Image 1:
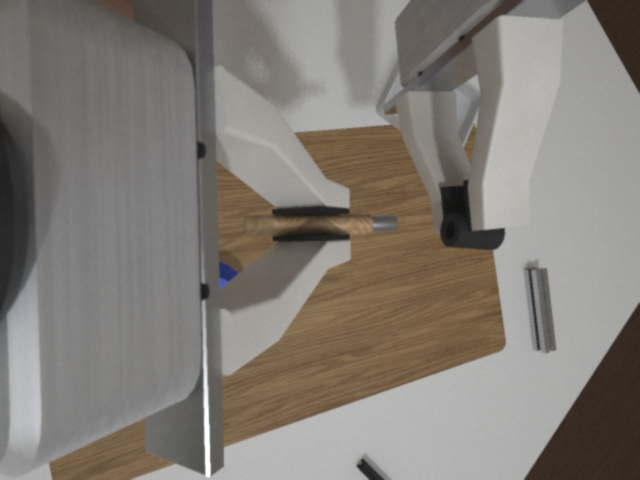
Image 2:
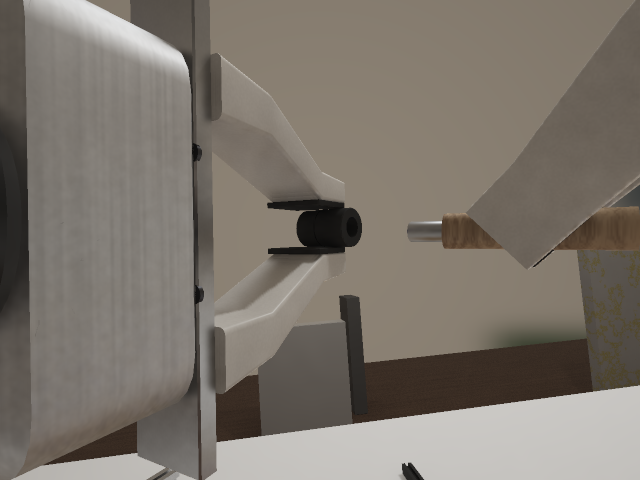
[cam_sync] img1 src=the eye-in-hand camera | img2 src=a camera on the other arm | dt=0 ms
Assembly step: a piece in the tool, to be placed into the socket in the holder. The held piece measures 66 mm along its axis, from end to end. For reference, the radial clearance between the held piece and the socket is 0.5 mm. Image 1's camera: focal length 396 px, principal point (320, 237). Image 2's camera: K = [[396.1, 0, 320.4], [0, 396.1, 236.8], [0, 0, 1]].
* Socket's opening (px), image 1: (449, 229)
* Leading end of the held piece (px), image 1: (394, 223)
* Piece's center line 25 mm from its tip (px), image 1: (340, 224)
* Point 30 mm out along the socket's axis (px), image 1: (389, 225)
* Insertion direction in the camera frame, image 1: [0.96, 0.06, 0.27]
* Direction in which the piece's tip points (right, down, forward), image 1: [0.96, -0.02, 0.26]
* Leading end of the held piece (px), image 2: (410, 231)
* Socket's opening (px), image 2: (352, 227)
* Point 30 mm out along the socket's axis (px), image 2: (421, 224)
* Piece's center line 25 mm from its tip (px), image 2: (482, 230)
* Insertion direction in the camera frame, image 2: [-0.79, 0.02, 0.61]
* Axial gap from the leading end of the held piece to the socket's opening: 26.4 mm
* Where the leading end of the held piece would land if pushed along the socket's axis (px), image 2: (350, 233)
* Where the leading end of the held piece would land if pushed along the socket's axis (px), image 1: (446, 227)
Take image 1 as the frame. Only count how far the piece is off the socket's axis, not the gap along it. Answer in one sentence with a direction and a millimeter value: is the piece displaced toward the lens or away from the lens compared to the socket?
It is displaced 2.6 mm away from the lens.
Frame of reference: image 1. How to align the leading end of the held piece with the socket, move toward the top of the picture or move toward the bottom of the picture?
Down
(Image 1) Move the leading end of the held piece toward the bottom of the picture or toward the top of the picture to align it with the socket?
Down
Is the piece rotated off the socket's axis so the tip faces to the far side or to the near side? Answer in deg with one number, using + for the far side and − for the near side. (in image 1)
0
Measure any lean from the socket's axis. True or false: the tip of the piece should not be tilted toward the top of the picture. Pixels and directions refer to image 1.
True
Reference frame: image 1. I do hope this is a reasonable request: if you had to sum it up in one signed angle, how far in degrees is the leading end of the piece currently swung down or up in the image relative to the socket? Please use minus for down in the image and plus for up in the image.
+5°
